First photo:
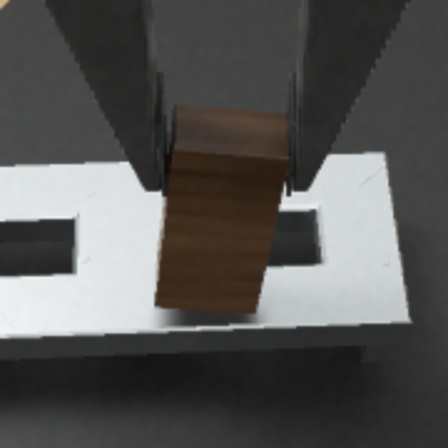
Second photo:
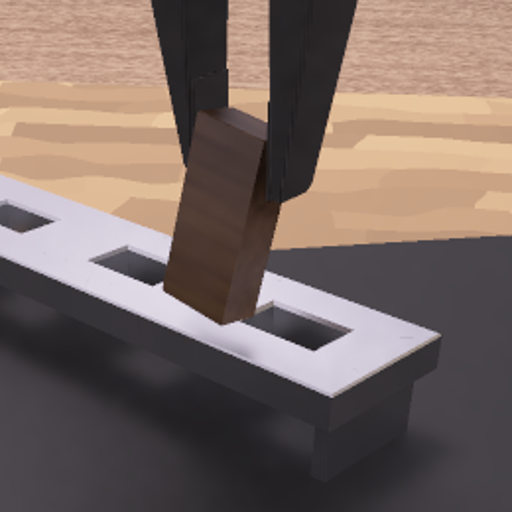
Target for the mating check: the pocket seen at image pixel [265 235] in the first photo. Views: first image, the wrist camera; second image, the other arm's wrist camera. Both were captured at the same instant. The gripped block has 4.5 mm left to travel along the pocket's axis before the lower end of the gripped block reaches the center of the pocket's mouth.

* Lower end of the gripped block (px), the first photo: [205, 289]
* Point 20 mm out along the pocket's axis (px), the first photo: [269, 152]
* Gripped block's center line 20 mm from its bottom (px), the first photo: [221, 192]
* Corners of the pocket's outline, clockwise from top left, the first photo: [210, 210], [316, 206], [322, 261], [213, 265]
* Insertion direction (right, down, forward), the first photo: [0.00, 0.57, 0.82]
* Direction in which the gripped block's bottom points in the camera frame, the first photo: [-0.12, 0.65, 0.75]
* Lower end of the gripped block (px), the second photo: [207, 304]
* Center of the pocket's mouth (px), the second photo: [292, 324]
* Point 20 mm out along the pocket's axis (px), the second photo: [302, 213]
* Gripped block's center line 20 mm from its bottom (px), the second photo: [232, 191]
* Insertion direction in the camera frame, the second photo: [0.00, 0.86, 0.51]
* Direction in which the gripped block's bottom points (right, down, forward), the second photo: [-0.16, 0.84, 0.52]
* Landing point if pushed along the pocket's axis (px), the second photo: [206, 328]
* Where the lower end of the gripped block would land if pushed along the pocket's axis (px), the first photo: [205, 305]

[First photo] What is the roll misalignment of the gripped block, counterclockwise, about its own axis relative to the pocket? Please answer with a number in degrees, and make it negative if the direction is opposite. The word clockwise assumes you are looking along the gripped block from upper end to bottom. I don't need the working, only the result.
-3

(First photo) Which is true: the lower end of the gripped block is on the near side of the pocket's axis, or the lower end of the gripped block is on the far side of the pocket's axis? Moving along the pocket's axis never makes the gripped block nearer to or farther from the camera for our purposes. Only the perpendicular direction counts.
Near side

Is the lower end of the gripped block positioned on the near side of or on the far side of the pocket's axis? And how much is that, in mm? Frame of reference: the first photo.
12.3 mm to the near side

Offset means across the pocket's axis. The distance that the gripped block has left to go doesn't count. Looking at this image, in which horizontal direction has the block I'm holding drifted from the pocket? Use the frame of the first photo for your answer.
To the left.

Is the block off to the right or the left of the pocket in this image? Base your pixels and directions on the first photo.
The left

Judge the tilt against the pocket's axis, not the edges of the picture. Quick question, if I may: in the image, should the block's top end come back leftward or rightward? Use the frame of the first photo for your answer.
It should come back 7° leftward.

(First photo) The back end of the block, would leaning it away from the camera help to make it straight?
No

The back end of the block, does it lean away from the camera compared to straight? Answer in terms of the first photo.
Yes
